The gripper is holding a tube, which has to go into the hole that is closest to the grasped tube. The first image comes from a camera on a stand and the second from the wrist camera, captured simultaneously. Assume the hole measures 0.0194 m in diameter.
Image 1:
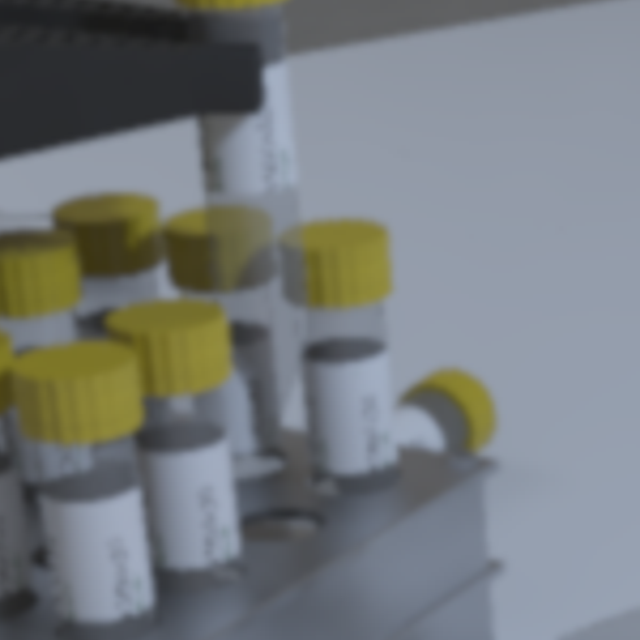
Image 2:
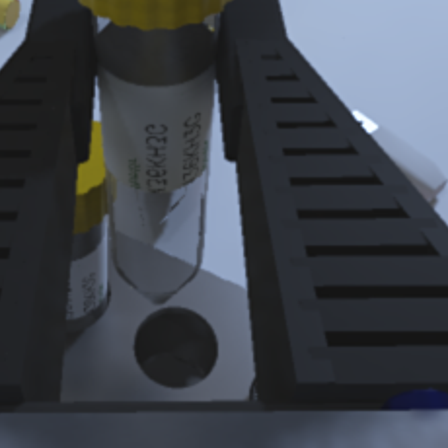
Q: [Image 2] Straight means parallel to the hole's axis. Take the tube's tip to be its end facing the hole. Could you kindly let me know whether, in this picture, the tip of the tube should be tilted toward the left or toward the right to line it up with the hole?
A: The tip should be tilted toward the left.
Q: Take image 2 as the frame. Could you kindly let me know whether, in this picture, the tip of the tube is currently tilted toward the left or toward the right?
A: The tip is tilted toward the right.
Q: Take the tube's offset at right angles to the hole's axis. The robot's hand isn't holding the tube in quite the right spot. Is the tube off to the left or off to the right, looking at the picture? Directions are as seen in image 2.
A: It's off to the left.
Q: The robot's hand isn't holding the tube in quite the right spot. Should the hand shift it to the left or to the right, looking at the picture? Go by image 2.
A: It should shift it to the right.
